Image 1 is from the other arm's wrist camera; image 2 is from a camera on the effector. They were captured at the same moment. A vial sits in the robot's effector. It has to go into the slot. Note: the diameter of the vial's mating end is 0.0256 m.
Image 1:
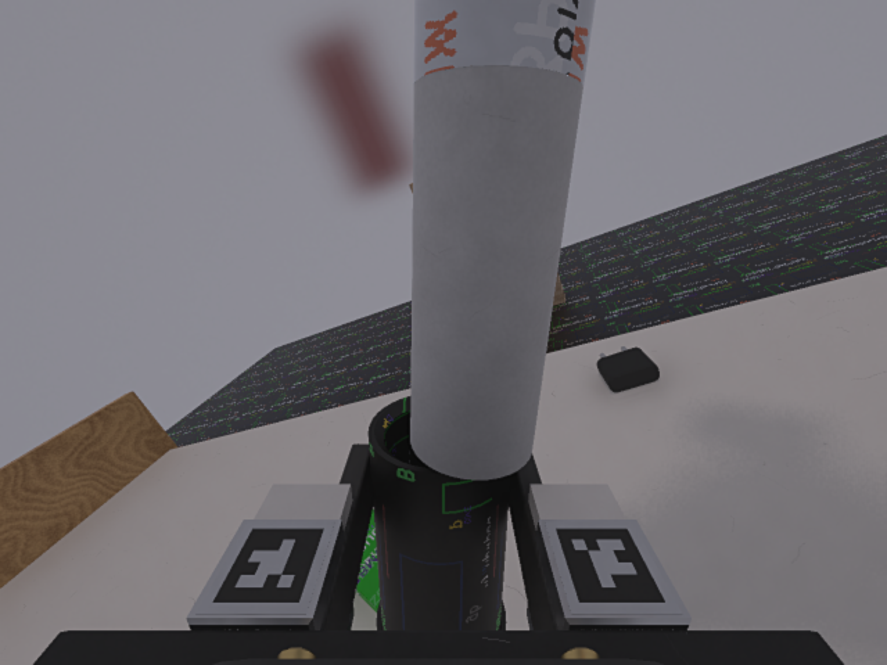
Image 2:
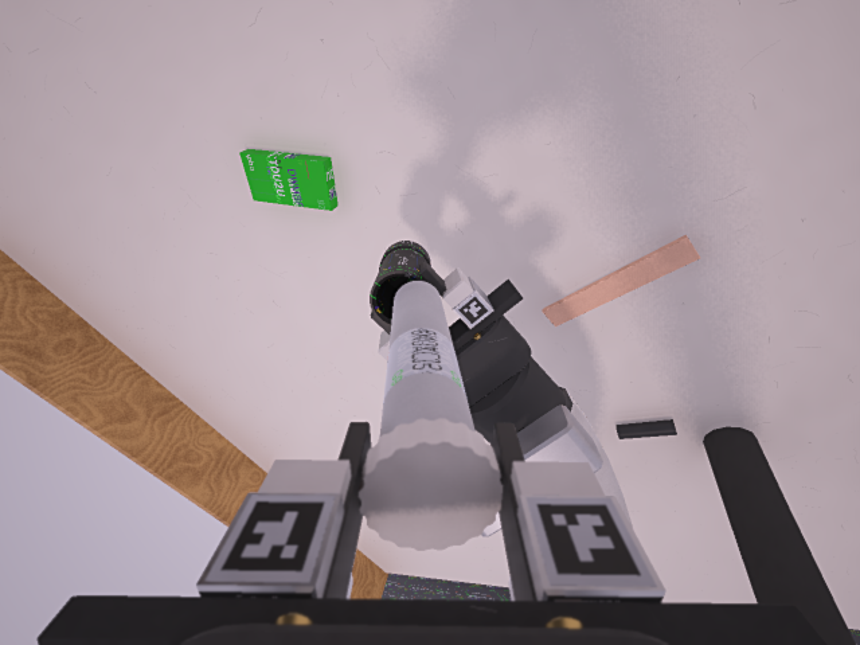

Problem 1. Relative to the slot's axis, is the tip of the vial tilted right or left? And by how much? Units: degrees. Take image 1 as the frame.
Left, 2 degrees
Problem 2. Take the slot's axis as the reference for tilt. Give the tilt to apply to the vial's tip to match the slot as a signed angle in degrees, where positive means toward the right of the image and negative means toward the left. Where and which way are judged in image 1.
+2°
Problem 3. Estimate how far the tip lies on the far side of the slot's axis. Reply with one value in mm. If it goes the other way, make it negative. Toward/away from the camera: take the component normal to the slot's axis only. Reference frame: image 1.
-6.9
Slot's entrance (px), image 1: (440, 425)
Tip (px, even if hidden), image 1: (470, 441)
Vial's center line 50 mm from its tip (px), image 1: (489, 190)
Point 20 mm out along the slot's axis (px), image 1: (440, 344)
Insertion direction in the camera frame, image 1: [0.00, 0.95, 0.32]
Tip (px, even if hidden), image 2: (417, 303)
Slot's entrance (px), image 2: (400, 300)
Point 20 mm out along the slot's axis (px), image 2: (397, 314)
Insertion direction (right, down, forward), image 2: [-0.01, -0.39, 0.92]
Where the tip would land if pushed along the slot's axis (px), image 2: (417, 302)
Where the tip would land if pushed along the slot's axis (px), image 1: (470, 444)
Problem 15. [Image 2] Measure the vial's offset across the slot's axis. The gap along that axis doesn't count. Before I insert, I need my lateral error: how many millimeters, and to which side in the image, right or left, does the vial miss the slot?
9.6 mm, right
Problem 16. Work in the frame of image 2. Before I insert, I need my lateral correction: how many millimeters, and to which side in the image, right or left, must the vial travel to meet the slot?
9.6 mm, left
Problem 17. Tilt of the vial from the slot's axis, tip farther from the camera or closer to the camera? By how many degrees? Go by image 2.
Farther, 1 degree
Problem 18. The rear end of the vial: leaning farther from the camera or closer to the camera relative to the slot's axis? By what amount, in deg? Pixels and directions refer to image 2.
Closer, 1 degree
